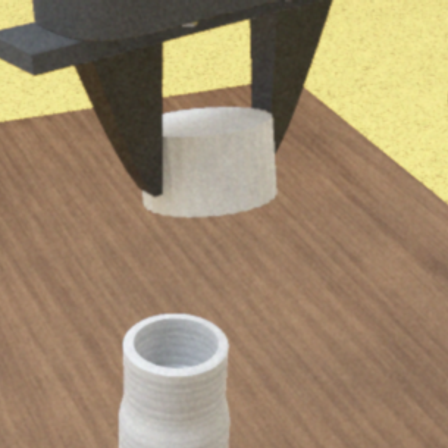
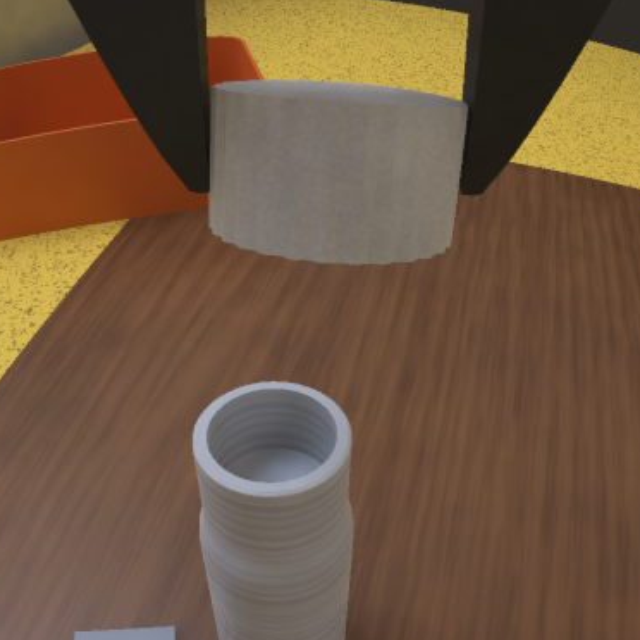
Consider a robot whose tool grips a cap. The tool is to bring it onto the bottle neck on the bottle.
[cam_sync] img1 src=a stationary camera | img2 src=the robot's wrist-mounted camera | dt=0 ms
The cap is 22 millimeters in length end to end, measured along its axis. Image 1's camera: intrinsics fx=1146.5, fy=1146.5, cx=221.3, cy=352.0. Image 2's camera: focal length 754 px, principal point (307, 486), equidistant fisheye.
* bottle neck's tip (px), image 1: (176, 342)
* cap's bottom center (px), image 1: (210, 197)
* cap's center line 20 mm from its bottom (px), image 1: (204, 129)
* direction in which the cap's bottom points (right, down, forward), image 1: [0.08, 0.92, 0.39]
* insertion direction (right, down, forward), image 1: [-0.04, 0.80, 0.59]
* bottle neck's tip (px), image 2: (271, 432)
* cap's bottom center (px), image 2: (330, 227)
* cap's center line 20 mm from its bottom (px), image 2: (339, 105)
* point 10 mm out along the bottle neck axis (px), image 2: (270, 396)
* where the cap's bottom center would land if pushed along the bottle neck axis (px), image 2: (325, 435)
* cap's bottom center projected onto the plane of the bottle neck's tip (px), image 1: (204, 331)

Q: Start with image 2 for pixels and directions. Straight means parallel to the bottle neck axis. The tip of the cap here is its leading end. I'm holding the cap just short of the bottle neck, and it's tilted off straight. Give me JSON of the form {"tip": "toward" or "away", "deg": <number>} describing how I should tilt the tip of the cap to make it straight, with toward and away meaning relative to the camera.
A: {"tip": "away", "deg": 15}

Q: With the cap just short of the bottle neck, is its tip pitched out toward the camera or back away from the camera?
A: Out toward the camera

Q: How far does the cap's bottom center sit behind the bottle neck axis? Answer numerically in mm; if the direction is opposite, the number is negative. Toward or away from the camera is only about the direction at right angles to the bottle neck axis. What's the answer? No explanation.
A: -1

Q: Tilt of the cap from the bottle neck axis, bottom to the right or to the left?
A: left

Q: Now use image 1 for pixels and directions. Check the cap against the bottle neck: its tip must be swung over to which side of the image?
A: Left

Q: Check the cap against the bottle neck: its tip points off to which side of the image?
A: Right
